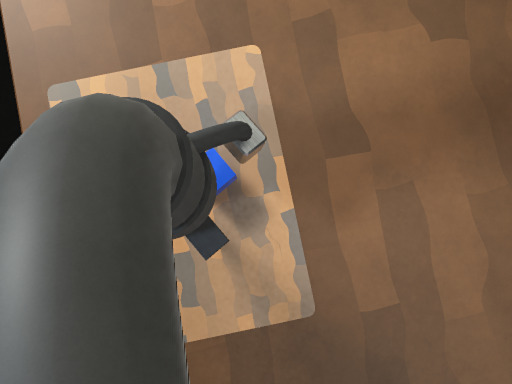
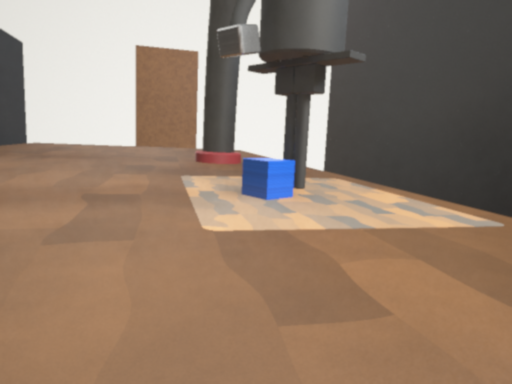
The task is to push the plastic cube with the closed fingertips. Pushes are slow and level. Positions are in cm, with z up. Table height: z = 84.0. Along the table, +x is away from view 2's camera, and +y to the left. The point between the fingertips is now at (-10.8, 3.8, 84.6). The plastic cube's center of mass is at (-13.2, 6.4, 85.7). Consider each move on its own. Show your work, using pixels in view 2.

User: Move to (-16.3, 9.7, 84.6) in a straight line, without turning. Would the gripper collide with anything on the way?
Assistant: Path of the gripper's tip: (292, 187) to (230, 193)
Height above the table: 0.6 cm to 0.6 cm
After 1.3 cm, a finger hits the plastic cube at (276, 186).
Answer: Yes

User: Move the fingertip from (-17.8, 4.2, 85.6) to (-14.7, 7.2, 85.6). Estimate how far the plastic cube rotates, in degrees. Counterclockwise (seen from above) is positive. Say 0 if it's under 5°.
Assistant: Center of mass: (267, 177)
Path: (297, 187) to (259, 181)
Looking along the push, its line passes 1.6 cm left of the center of mass.
Pushing on the left turns it clockwise.
Answer: -44

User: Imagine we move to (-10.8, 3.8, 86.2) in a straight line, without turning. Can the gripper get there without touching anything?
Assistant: Path of the gripper's tip: (292, 187) to (293, 171)
Height above the table: 0.6 cm to 2.2 cm
Nothing is in the way.
Answer: Yes

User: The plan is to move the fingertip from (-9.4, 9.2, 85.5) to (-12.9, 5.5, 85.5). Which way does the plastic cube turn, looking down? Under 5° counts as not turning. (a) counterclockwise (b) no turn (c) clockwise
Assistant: Center of mass: (267, 177)
Path: (239, 174) to (277, 180)
Looking along the push, its line passes 0.9 cm left of the center of mass.
Pushing on the left turns it clockwise.
Answer: c

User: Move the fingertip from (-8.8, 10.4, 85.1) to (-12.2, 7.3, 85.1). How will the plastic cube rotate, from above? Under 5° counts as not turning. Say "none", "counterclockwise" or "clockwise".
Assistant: Center of mass: (267, 177)
Path: (228, 177) to (257, 182)
The line of the push goes through the center of mass.
That leaves almost no lever to turn it.
Answer: none

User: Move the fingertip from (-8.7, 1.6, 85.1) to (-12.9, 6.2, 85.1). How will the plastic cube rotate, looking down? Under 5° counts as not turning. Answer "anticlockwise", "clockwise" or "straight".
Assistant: Center of mass: (267, 177)
Path: (311, 180) to (270, 183)
The line of the push goes through the center of mass.
That leaves almost no lever to turn it.
Answer: straight
